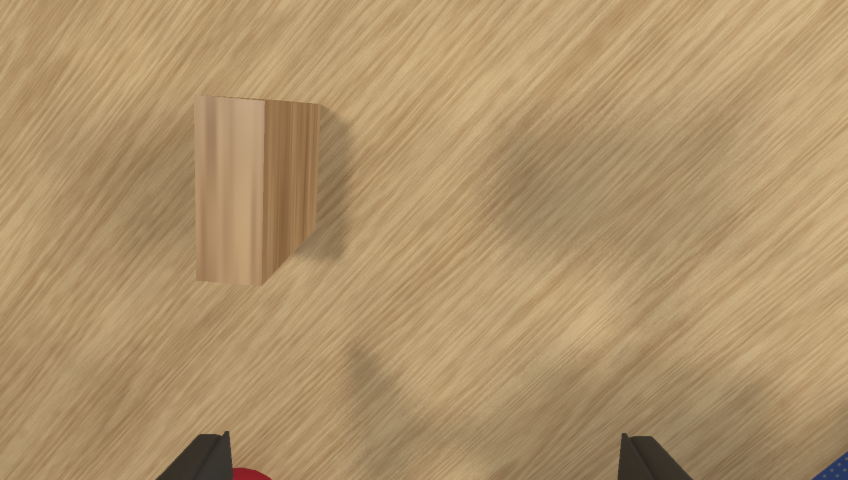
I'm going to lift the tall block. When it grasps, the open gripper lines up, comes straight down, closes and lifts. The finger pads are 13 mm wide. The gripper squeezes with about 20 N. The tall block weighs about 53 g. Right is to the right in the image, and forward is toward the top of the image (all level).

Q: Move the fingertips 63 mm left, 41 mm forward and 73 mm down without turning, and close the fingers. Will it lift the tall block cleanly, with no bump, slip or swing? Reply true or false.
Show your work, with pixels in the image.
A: Open fingertips: (121, 230) and (386, 231)
Their height above the table: 45 mm
Way in: clear.
The fingers overlap it by 37 mm from their tips.
Width at the pads: 21 mm
Once gripped, the pads press on it head-on.
Weight: about 53 g
Center of mass: (269, 177), 19 mm horizontally from the middle of where it's gripped
The pads can hold that.
Answer: true

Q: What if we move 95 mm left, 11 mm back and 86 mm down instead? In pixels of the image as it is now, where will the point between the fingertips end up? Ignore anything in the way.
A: (192, 347)

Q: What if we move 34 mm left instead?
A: (289, 454)
